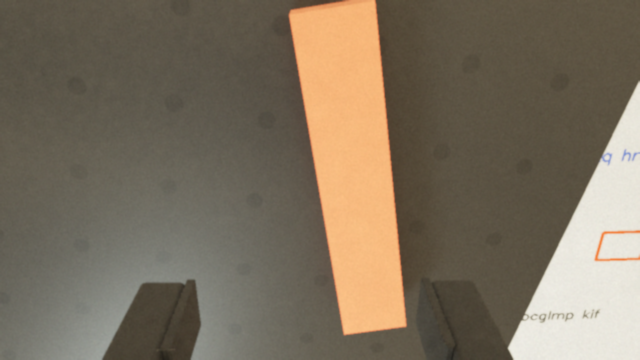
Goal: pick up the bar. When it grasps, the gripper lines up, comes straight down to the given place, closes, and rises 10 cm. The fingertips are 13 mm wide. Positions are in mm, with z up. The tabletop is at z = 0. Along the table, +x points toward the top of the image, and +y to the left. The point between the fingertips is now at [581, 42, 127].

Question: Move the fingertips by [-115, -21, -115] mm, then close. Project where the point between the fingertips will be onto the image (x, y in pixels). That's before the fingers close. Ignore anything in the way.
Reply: [348, 327]

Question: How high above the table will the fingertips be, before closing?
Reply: 12 mm

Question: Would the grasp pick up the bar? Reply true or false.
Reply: false
